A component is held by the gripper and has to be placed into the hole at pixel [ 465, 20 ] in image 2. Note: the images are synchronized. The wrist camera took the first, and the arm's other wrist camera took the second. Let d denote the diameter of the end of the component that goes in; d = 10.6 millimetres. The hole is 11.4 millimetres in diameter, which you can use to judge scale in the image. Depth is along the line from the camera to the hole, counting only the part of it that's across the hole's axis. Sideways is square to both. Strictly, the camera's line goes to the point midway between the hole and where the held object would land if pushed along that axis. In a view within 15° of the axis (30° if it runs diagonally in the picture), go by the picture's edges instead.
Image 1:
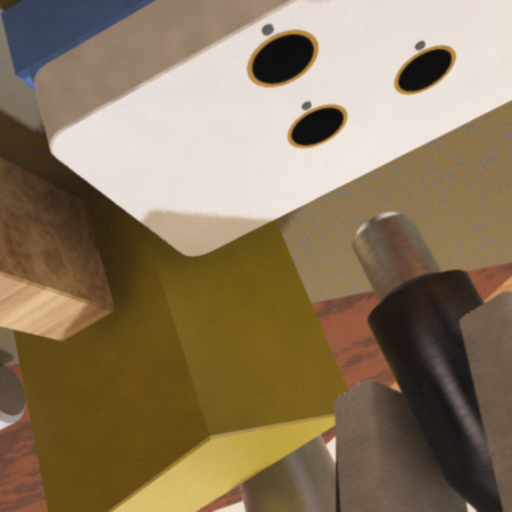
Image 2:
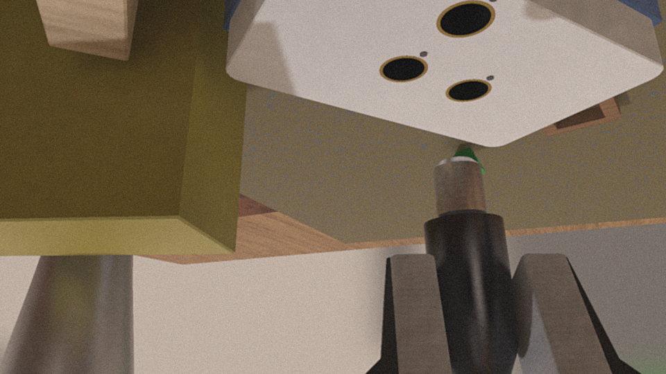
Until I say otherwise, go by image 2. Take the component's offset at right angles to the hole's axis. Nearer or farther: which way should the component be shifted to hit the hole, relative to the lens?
Nearer
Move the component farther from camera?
No
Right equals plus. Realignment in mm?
4.9 mm
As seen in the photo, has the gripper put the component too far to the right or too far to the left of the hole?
It has put it too far to the left.
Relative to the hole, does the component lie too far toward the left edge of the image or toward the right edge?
It lies too far toward the left edge.
